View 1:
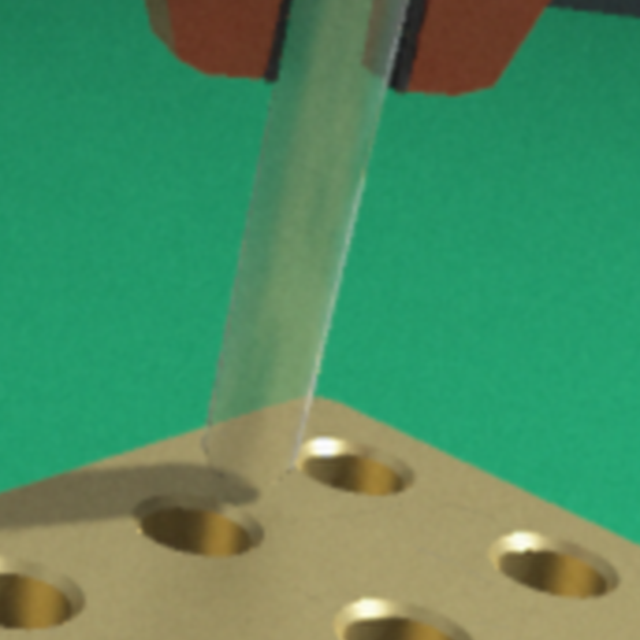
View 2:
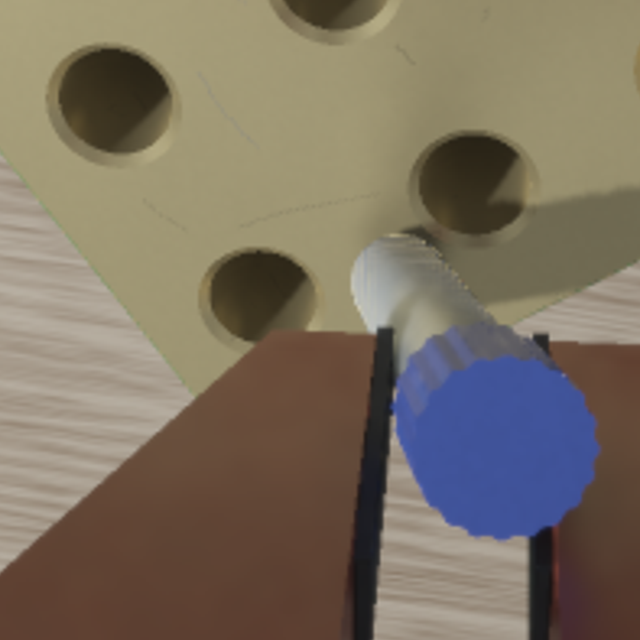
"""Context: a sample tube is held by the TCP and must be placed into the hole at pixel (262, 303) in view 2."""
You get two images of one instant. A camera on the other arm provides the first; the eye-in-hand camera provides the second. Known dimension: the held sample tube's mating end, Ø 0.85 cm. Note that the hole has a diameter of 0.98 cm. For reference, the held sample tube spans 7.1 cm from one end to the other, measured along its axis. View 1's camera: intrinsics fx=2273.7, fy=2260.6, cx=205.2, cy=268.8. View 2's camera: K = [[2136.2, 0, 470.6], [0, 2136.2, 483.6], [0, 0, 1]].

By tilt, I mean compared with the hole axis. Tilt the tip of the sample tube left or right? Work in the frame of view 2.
Right
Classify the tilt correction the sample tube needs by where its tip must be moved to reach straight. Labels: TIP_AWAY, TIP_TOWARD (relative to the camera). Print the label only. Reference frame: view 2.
TIP_TOWARD
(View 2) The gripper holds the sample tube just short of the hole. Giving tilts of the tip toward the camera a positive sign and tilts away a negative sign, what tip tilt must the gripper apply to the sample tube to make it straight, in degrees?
+23°
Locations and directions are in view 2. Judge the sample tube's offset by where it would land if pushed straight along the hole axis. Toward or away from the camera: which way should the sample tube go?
Away from the camera
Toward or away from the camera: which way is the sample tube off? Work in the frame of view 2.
Toward the camera
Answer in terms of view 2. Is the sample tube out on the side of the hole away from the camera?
No
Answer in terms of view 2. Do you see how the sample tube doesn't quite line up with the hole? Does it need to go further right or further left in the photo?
It needs to go further left.
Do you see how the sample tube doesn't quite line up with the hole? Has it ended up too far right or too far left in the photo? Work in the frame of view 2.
It's ended up too far right.
